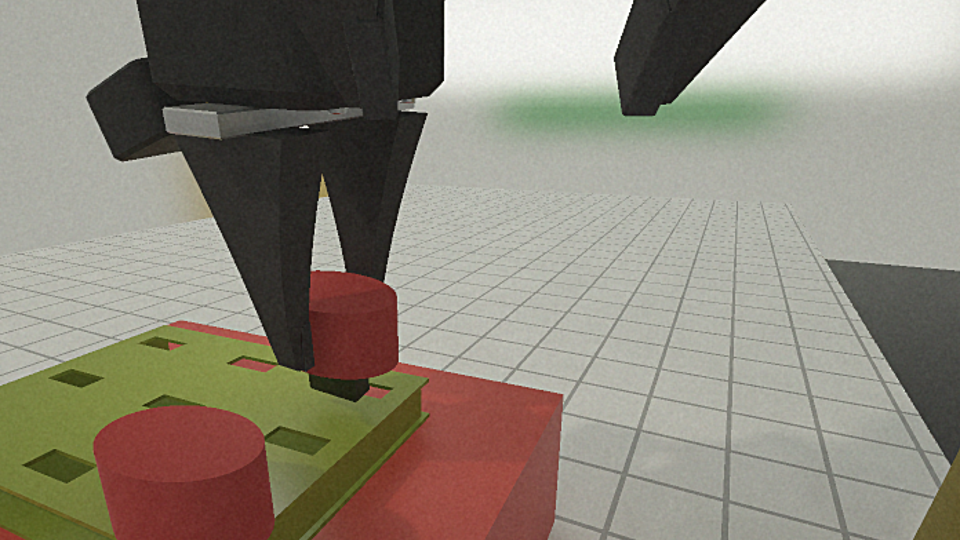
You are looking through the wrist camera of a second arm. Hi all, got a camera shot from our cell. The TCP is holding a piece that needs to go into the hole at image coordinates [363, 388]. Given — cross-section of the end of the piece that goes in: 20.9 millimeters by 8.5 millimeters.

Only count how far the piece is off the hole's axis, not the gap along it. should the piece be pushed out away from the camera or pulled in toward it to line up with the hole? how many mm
pushed out away from the camera, 12.9 mm
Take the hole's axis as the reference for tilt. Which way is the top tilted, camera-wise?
Toward the camera.
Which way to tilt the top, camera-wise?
Away from the camera.
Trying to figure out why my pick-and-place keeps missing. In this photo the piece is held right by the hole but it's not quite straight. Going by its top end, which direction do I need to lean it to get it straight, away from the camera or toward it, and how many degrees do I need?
Away from the camera, 7°
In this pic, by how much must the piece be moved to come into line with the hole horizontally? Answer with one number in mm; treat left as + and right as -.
-9.1 mm
